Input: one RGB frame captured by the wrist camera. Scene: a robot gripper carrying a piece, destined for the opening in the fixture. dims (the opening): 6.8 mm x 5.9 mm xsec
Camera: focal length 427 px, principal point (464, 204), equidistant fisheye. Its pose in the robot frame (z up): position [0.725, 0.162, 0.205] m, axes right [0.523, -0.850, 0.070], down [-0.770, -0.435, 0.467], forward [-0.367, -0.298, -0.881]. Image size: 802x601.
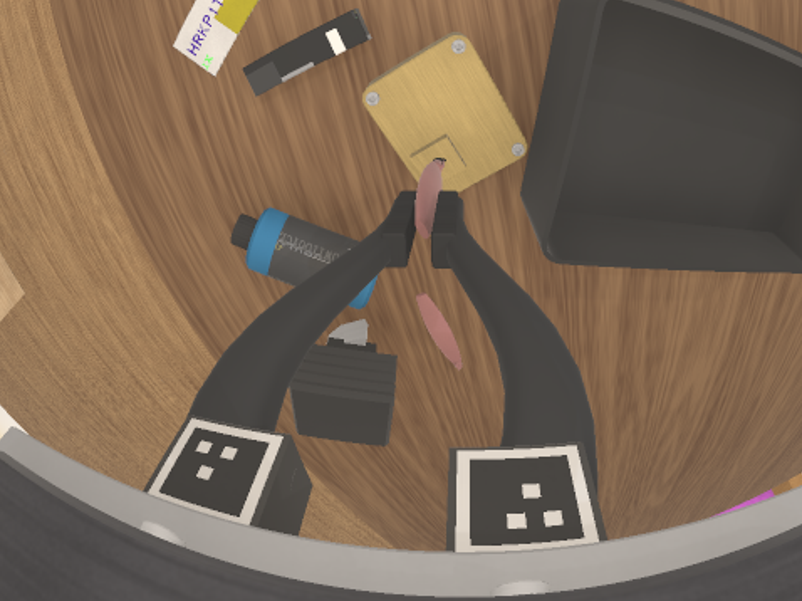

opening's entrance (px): (438, 163)
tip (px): (437, 164)
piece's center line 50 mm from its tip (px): (428, 202)
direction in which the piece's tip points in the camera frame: [0.00, -0.35, 0.94]
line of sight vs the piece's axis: 15°
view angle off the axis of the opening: 22°
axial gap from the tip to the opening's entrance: 0.0025 m
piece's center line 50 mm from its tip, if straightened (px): (438, 219)
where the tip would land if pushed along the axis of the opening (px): (437, 162)
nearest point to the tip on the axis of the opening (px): (438, 165)
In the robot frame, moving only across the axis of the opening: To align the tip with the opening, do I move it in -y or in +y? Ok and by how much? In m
-y, 0.0007 m
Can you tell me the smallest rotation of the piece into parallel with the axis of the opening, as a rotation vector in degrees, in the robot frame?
[7, -4, 0]
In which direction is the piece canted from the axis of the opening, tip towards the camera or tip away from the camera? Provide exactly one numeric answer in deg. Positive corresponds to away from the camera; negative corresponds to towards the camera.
+8
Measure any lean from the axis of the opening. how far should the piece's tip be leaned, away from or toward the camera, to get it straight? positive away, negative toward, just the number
-8°
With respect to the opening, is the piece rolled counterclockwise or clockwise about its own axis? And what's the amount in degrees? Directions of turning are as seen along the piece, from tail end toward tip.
Unclear from this view: somewhere between 14° clockwise and 17° counterclockwise. I'd look again from closer, or from another side.
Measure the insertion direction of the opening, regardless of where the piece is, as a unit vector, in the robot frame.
[0.00, 0.00, -1.00]
